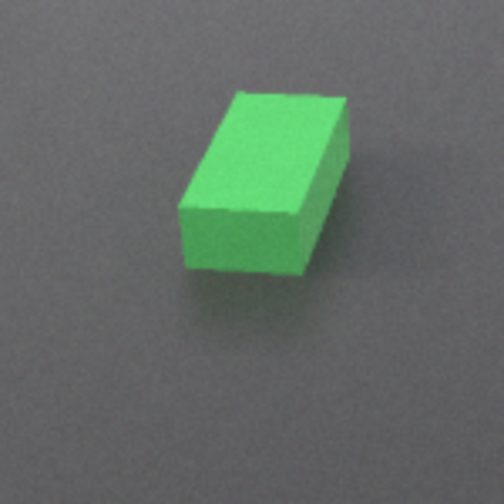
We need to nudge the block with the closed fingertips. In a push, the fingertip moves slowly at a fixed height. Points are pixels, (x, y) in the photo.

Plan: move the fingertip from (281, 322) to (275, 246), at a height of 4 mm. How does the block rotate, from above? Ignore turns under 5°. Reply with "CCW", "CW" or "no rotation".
no rotation
